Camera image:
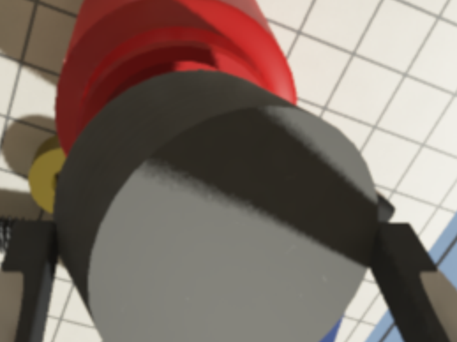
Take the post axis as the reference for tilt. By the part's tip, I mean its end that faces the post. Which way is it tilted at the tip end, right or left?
left
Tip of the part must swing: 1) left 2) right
2
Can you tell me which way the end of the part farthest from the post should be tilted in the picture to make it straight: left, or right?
Left
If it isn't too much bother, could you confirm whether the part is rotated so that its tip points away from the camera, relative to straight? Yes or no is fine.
Yes
